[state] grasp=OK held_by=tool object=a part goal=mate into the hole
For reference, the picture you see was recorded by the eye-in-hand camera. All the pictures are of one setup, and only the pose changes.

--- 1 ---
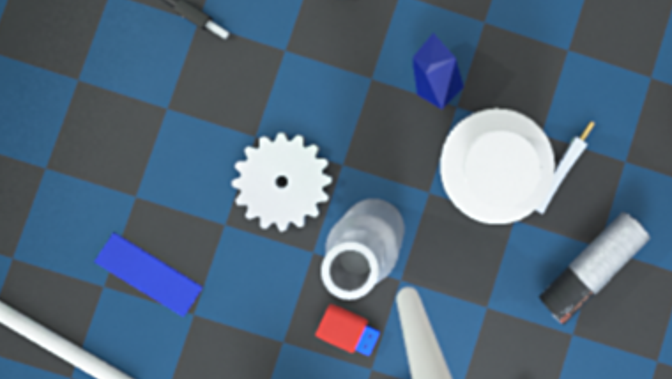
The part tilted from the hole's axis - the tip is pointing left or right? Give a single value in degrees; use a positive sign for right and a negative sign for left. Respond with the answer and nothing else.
-6
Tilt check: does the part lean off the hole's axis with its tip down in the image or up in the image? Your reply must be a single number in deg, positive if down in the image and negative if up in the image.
5

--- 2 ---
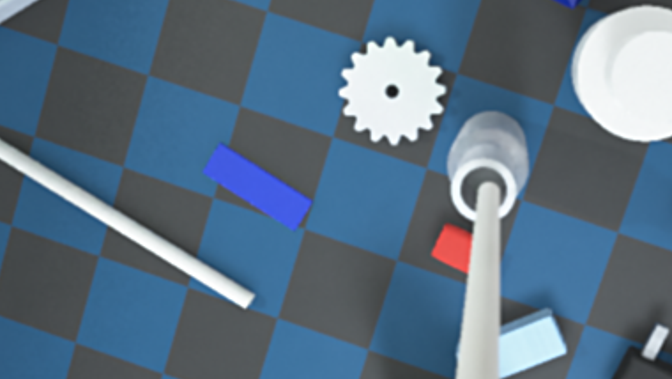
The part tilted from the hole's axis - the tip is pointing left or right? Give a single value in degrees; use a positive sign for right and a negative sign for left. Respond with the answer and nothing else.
-1
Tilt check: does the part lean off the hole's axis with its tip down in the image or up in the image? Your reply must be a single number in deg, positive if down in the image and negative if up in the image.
-3

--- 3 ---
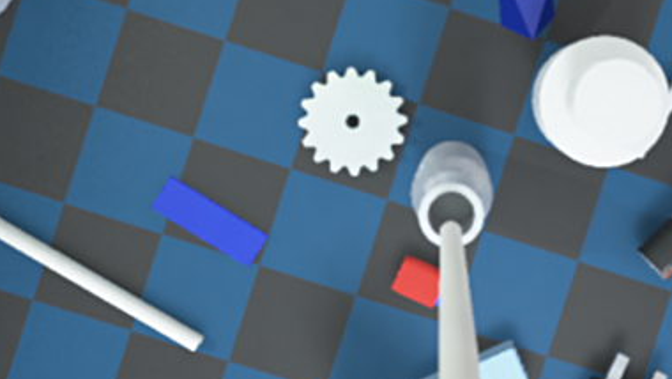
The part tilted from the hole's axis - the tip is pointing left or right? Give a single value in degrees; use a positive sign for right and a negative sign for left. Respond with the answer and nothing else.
-1
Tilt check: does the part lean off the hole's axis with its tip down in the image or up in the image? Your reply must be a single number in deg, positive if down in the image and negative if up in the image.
-1

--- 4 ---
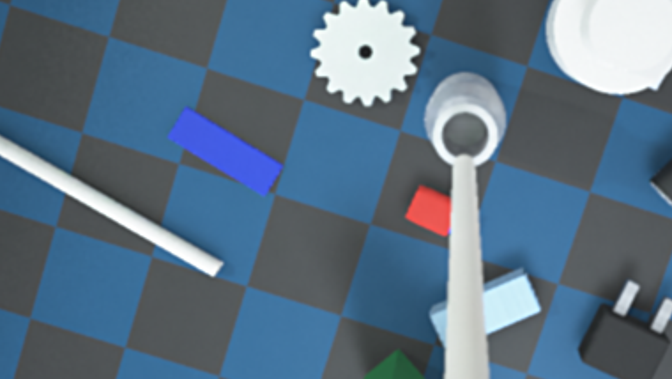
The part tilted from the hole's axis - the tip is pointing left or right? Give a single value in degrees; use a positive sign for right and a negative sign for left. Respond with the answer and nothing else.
0
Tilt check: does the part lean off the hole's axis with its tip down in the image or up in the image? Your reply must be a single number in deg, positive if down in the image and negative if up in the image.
-7

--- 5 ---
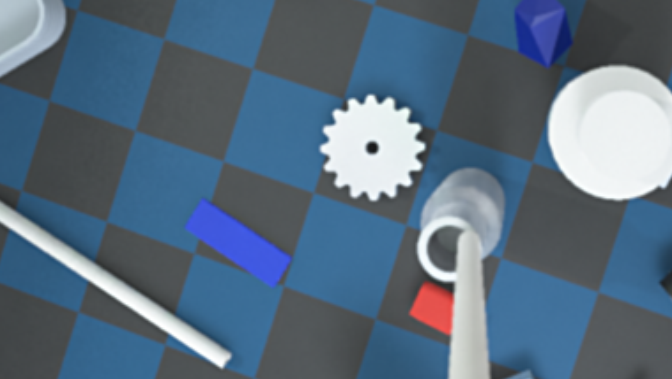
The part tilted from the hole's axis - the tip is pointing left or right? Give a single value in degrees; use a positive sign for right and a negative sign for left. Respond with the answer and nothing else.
-5
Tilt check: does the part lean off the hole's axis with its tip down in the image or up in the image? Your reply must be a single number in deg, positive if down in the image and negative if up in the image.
0

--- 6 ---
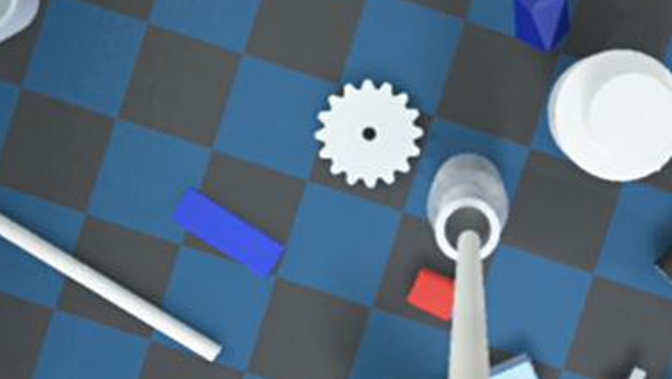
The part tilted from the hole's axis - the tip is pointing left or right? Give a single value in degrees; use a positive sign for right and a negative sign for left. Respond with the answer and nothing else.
0
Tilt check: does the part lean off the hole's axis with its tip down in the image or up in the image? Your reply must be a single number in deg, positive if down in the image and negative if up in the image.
0

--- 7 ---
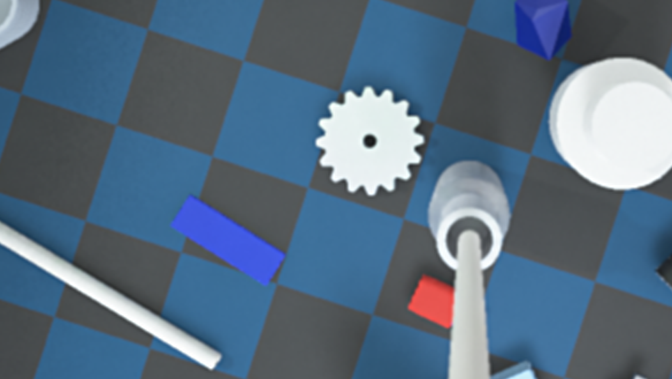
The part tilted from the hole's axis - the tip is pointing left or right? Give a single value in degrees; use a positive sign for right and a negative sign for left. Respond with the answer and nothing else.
0
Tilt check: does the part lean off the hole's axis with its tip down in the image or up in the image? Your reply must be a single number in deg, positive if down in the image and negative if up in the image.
0

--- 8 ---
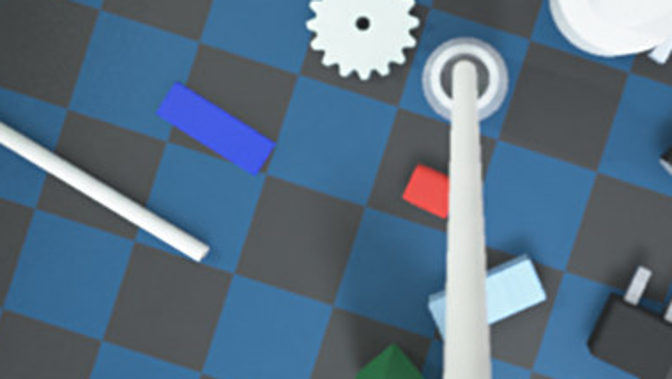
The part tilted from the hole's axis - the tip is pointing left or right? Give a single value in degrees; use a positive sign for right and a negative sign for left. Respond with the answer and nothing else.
-1
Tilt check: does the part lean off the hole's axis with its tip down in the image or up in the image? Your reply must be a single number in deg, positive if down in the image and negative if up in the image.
-27
